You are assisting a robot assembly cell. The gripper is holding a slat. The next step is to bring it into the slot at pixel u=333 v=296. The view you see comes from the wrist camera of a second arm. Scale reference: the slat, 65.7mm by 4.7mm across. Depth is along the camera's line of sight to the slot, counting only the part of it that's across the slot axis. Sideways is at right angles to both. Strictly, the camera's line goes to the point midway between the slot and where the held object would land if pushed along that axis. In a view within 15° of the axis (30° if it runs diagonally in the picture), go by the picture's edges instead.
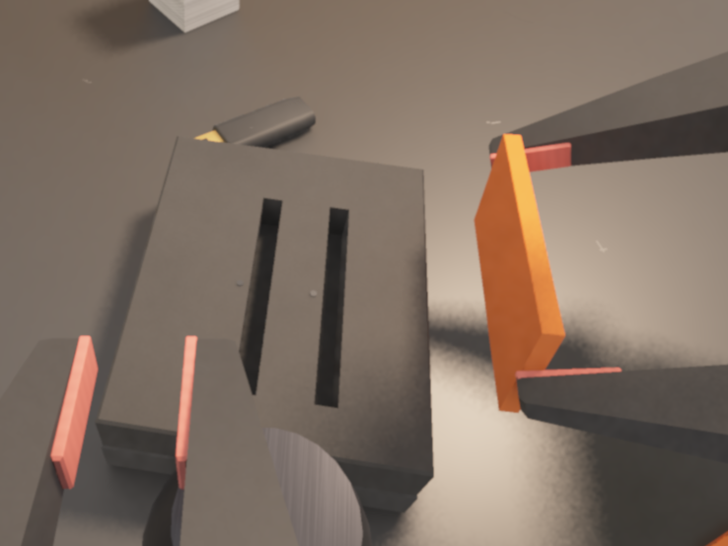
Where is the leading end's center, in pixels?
[493, 305]

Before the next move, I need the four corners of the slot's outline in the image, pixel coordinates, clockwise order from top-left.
[329, 207], [349, 209], [338, 408], [314, 404]

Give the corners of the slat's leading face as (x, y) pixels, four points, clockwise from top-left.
[473, 220], [489, 221], [518, 413], [498, 411]

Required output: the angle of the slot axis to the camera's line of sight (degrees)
33

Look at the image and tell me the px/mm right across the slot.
3.5

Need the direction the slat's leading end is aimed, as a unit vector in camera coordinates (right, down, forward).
[0.03, 0.68, 0.73]

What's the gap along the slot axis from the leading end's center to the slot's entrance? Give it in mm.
6.1 mm

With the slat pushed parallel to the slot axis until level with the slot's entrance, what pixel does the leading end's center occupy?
[485, 316]

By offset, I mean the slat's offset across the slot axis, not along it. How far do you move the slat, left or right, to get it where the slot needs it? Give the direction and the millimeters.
40.6 mm left

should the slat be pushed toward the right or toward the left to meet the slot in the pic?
toward the left

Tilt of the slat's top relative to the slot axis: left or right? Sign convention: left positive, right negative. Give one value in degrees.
+6

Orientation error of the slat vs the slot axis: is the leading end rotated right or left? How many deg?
6° right

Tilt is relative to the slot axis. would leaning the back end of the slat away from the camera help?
no

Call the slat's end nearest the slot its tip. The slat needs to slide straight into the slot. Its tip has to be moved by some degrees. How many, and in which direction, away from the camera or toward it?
3 degrees, away from the camera.
